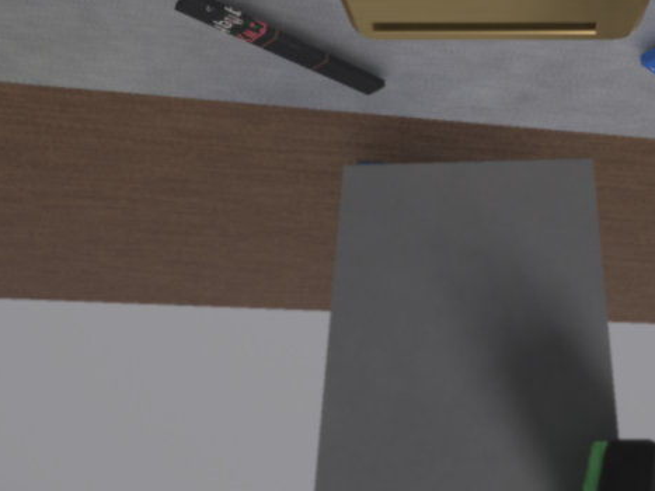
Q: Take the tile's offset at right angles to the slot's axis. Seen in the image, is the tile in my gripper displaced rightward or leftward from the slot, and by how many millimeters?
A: Leftward, 2 mm
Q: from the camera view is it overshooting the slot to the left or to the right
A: to the left
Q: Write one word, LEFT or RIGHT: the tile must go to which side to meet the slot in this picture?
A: RIGHT
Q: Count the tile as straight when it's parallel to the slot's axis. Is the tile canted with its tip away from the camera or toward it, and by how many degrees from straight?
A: Tip away from the camera, 4.9°
